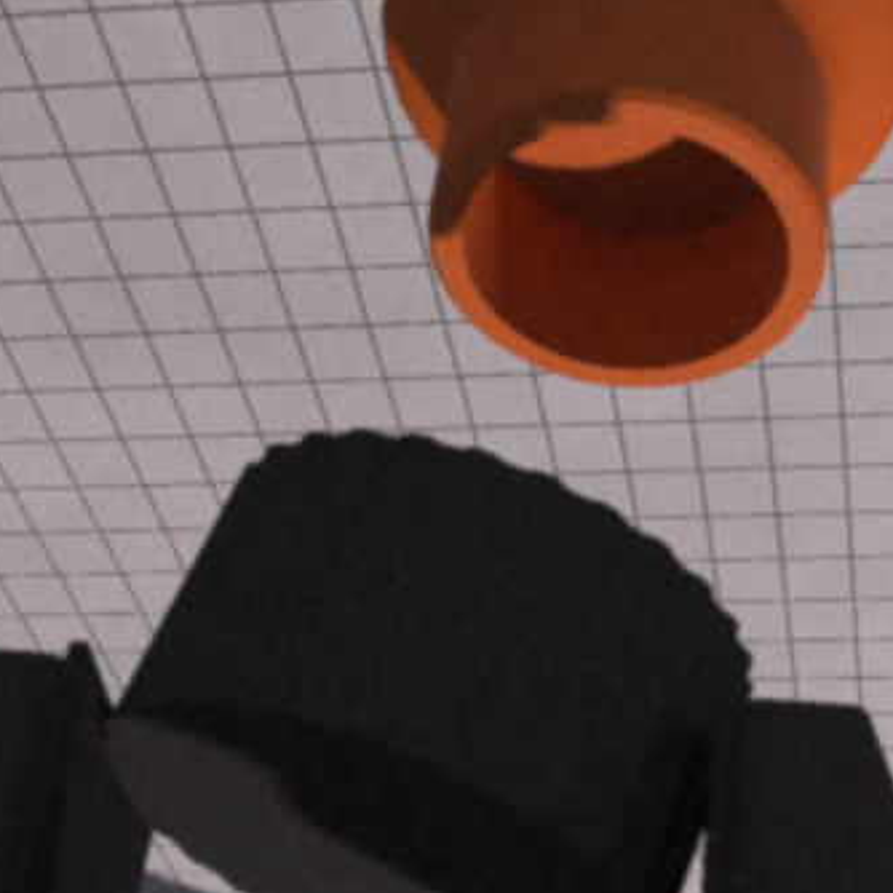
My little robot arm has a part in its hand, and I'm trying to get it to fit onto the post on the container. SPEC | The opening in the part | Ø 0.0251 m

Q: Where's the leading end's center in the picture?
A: [490, 604]
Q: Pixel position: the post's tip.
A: [625, 255]
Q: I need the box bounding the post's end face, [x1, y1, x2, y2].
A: [434, 101, 818, 387]
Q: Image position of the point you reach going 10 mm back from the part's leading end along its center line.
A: [417, 768]
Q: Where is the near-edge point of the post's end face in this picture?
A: [648, 103]
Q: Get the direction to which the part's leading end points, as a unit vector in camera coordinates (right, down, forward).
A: [0.32, -0.80, 0.50]
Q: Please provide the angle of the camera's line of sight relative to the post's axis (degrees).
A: 43.1
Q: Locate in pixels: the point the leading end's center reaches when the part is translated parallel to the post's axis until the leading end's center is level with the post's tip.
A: [542, 241]
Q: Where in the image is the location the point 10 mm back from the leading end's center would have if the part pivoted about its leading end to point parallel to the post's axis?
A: [466, 766]
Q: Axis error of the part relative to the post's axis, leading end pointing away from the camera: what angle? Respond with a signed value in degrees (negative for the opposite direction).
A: -8.2
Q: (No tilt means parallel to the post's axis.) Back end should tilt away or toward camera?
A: toward
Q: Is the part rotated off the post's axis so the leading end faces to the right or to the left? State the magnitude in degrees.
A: 14.1° right
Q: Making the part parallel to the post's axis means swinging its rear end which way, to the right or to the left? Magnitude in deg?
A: 14.1° right
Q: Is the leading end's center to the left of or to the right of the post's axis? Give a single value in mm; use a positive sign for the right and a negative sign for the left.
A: -5
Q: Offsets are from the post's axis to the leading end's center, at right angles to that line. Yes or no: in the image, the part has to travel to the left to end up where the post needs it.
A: No
